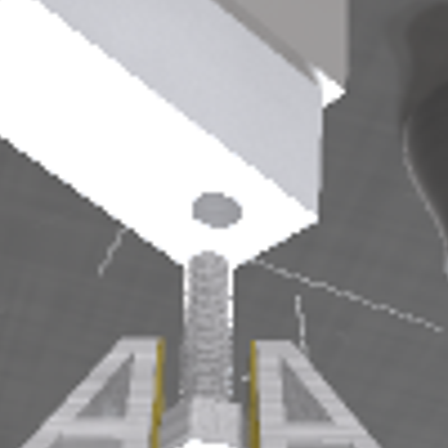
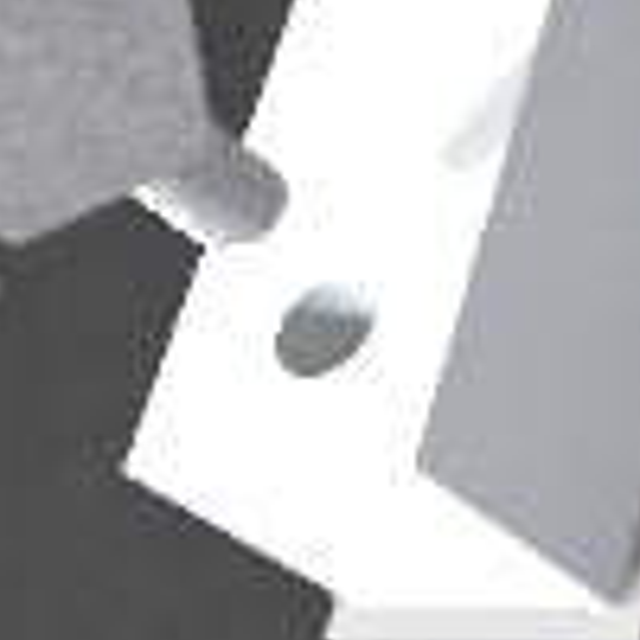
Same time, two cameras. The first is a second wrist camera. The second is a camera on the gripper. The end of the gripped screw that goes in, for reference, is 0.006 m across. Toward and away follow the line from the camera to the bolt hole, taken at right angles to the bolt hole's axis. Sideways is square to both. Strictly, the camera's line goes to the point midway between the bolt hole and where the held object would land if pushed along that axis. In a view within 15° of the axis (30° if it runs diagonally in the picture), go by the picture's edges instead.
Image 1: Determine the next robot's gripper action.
Swing the gripped screw's back end 5° to the left, pivoting on its tip. Shift the gripped screw 3 mm away from the viewer. Then push it straight in.
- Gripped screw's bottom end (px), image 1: (208, 264)
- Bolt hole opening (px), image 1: (216, 210)
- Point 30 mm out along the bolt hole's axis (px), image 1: (189, 423)
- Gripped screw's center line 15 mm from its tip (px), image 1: (206, 374)
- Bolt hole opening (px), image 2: (326, 326)
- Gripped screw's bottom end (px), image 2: (244, 210)
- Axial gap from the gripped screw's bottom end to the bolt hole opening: 11 mm
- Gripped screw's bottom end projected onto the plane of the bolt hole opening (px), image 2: (359, 301)
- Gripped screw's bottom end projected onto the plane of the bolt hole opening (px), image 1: (217, 197)
